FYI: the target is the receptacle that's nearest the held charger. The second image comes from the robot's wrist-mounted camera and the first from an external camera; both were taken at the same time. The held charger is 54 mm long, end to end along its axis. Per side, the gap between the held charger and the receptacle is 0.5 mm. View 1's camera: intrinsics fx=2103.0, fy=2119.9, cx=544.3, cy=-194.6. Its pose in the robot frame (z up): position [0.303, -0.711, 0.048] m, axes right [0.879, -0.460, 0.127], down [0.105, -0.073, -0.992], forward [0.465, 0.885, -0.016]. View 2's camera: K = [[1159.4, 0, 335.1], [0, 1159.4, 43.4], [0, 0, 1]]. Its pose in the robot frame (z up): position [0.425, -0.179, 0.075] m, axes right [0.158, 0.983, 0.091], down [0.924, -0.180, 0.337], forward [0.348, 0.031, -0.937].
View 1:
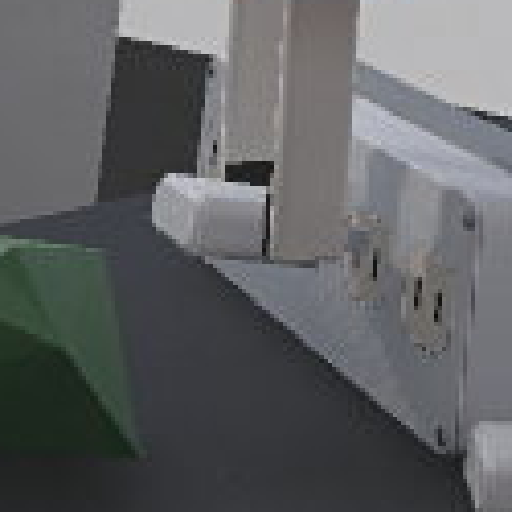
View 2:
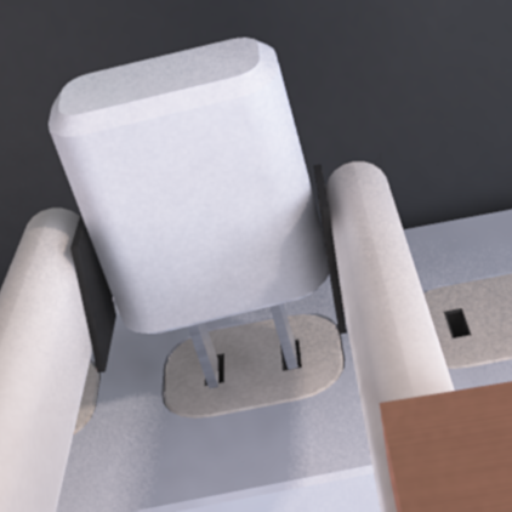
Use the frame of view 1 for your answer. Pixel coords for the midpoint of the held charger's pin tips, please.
(357, 236)
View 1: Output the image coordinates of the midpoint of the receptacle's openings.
(366, 258)
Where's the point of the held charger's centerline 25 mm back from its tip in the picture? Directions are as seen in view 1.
(274, 225)
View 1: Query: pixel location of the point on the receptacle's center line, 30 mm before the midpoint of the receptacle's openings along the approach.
(261, 257)
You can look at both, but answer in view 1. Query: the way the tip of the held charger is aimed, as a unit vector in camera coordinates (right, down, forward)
[0.83, 0.22, 0.52]
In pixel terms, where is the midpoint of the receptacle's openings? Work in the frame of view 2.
(252, 362)
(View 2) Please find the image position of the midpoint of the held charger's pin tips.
(253, 366)
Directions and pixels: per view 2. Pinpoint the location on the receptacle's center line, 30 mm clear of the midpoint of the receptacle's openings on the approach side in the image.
(217, 201)
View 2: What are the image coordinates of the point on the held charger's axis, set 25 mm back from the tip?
(213, 241)
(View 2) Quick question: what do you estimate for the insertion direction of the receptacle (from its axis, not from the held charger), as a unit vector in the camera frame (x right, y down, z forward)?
[0.16, 0.92, 0.35]
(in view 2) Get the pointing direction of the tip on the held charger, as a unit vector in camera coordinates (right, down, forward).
[0.21, 0.87, 0.46]
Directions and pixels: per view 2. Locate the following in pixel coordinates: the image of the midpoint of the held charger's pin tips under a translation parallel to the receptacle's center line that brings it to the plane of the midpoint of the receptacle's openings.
(256, 383)
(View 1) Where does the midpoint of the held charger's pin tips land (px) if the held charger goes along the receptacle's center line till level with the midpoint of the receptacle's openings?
(368, 236)
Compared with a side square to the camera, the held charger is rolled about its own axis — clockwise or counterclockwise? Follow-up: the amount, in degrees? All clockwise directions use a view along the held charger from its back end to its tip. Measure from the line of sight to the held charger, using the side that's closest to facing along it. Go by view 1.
Hard to tell from this view: somewhere between 22° clockwise and 14° counterclockwise. I'd look again from closer, or from another side.
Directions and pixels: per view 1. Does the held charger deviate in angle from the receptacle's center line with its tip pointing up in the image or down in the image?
down
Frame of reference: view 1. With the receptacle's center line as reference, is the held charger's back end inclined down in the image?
no
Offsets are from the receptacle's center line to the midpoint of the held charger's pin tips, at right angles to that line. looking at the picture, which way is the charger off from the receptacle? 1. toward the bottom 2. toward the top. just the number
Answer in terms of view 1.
2
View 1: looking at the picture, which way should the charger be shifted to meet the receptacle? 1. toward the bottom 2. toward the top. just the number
1
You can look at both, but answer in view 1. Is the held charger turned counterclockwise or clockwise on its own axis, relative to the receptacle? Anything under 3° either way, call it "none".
none
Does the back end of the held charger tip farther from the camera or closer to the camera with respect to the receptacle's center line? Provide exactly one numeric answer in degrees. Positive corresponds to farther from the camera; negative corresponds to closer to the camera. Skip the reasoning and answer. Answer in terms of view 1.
-5
